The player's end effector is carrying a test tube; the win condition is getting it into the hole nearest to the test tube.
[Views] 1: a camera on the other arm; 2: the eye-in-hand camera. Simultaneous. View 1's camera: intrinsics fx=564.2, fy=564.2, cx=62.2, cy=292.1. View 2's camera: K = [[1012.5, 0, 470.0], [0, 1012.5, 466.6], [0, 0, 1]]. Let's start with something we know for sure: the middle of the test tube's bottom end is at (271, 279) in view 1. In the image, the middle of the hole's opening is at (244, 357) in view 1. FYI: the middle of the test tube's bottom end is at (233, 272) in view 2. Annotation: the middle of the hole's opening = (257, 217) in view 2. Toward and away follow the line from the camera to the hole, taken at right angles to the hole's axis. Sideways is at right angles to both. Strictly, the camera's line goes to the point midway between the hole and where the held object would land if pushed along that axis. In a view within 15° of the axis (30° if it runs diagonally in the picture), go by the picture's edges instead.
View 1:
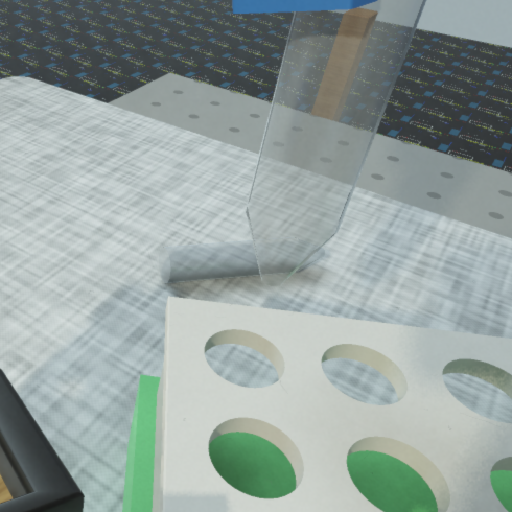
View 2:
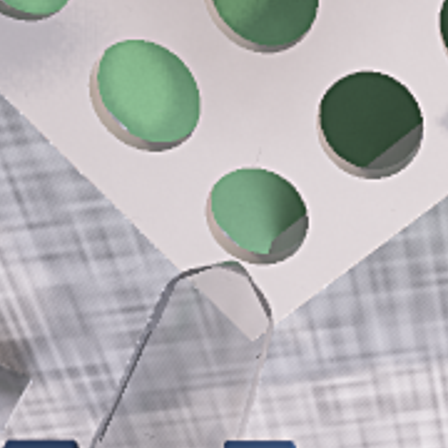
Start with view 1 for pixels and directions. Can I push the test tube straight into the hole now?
Yes. It's lined up and straight, so push it straight in.
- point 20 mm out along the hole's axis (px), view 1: (266, 293)
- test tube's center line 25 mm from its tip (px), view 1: (305, 171)
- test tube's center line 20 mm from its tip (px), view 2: (210, 333)
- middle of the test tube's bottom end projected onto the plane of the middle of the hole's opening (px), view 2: (255, 217)
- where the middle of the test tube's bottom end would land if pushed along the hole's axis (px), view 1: (245, 356)
